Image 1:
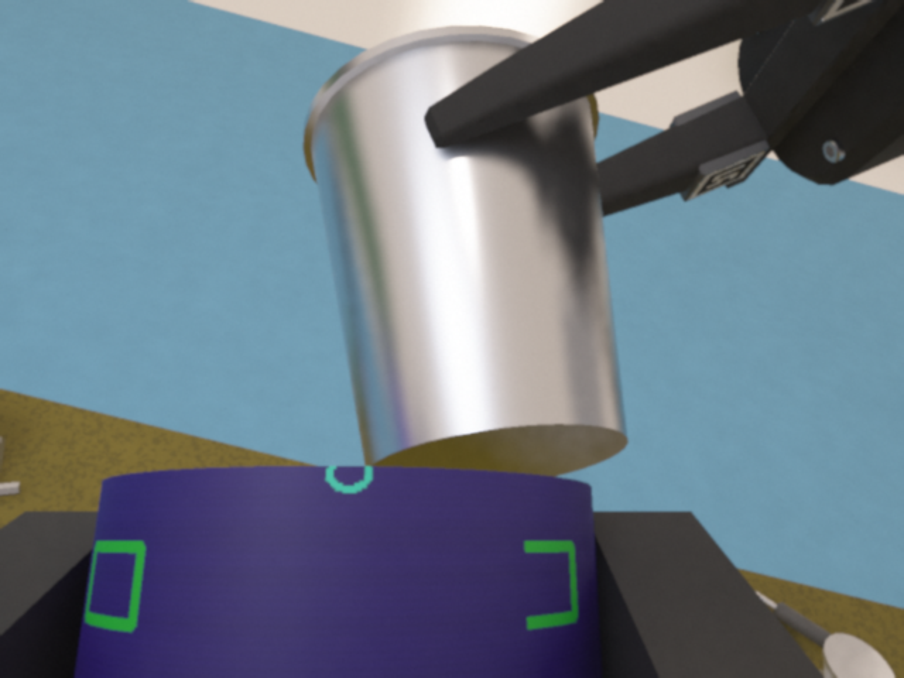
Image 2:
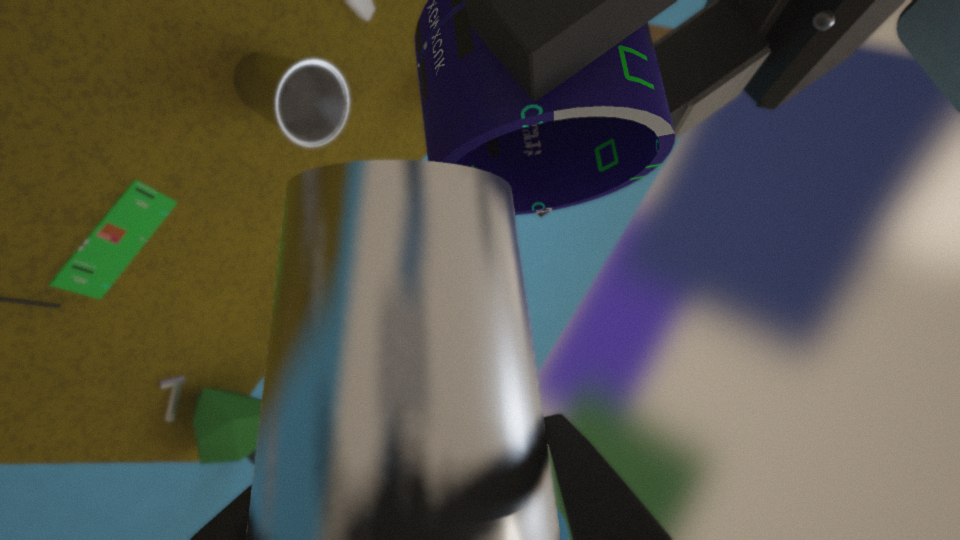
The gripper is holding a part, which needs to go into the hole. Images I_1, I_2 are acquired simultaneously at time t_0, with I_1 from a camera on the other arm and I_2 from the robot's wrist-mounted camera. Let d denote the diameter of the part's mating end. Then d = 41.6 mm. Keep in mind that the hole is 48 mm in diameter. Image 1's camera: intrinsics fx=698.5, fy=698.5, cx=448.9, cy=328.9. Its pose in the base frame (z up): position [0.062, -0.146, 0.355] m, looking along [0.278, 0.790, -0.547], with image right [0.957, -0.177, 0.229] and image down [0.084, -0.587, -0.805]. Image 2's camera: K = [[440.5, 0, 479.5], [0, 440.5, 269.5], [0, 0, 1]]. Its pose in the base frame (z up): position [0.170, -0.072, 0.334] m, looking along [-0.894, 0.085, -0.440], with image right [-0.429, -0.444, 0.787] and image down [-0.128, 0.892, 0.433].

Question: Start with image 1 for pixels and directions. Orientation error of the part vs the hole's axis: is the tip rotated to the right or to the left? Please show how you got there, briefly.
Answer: Tip at x=496, y=462
50 mm back along its center line: x=459, y=200
If it were straight, that would be at x=491, y=182
The difference has a component of 30.1 px to the left
At about 5.42 px/mm, that's 30.1 / 5.42 = 5.6 mm
Its tail end leans asin(5.6 / 50) = 6° that way, so its tip points to the right
=> right

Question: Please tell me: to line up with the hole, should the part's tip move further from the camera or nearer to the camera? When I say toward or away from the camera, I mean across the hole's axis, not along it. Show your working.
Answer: Image 1: tip at x=496, y=462, hole at x=356, y=489
Image 2: tip at x=403, y=194, hole at x=548, y=174
Let g be the gap along the axis, d the offset away from image 1's camera, and s the offset to the right in image 1
s ≈ 19.0 mm
In image 1 it looks 4.4 mm out along the axis: 1.0 g - 0.07 d + 0.01 s = 4.4
In image 2 it looks -27.8 mm across the axis (right is positive): -1.0 d + 0.05 s = -27.8
Solving: g = 6.2 mm, d = 28.8 mm
=> nearer

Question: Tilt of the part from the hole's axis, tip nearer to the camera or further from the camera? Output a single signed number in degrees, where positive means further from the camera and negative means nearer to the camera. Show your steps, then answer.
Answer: Tip at x=496, y=462
50 mm back along its center line: x=459, y=200
If it were straight, that would be at x=491, y=182
The difference has a component of 15.4 px further from the camera
At about 2.61 px/mm, that's 15.4 / 2.61 = 5.9 mm
Its tail end leans asin(5.9 / 50) = 7° that way, so its tip points nearer to the camera
=> -7

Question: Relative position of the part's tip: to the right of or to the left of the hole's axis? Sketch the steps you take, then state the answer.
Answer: Tip at x=496, y=462, hole at x=356, y=489
Gap along the axis ≈ 6.2 mm
Pushed straight in, it lands at x=497, y=502
Its miss has a component of 138.0 px to the right
Scale that way ≈ 7.28 px/mm
Offset = 138.0 / 7.28 = 19.0 mm
=> right
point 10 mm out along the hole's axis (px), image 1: x=359, y=405
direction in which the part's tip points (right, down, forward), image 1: [0.11, 0.91, -0.40]
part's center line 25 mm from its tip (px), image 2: x=406, y=324
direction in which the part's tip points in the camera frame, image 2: [-0.03, -1.00, 0.07]
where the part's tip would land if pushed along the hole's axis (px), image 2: x=400, y=165
